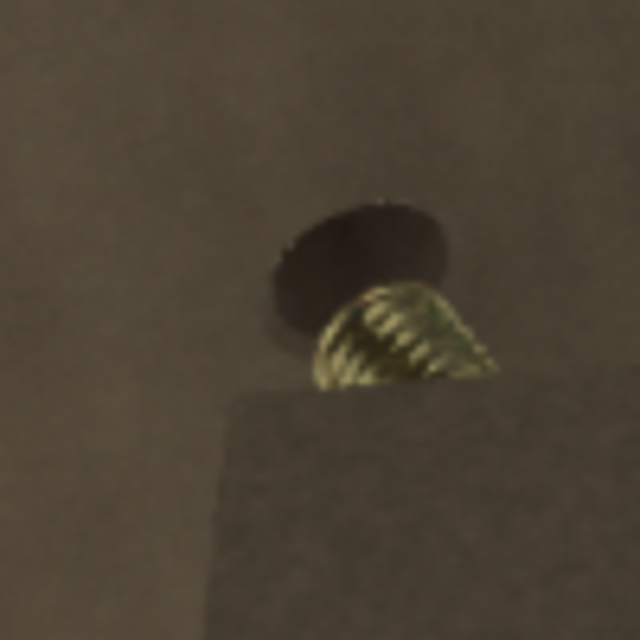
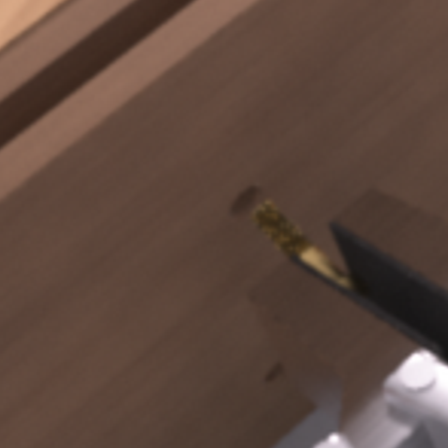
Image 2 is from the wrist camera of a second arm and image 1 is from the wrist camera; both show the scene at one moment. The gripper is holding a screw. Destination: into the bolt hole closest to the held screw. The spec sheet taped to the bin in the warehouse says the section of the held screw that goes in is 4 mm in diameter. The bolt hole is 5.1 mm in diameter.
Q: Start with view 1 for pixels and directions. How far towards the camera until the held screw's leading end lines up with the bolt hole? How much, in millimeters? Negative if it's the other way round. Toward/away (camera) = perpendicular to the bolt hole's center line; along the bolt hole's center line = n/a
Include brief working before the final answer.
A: View 1: tip at (377, 336), bolt hole at (366, 284)
View 2: tip at (260, 209), bolt hole at (245, 202)
Let g be the gap along the axis, d the offset away from view 1's camera, and s the offset to the right in view 1
s ≈ -0.3 mm
In view 1 it looks 1.4 mm out along the axis: 0.75 g + 0.67 d = 1.4
In view 2 it looks -0.6 mm across the axis (down is positive): 0.97 d + 0.23 s = -0.6
Solving: g = 2.4 mm, d = -0.5 mm
Final answer: -0.5
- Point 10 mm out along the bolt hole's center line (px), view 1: (481, 555)
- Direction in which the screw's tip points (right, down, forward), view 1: [-0.52, -0.60, 0.61]
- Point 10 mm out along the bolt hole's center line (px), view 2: (295, 247)
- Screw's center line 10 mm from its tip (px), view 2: (311, 260)
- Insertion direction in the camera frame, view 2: [-0.71, -0.64, 0.29]
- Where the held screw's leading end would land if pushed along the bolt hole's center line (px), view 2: (248, 199)
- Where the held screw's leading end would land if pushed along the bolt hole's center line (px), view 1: (351, 274)
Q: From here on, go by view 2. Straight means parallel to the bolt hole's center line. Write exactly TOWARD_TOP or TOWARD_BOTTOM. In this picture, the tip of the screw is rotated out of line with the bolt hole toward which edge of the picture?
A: TOWARD_TOP
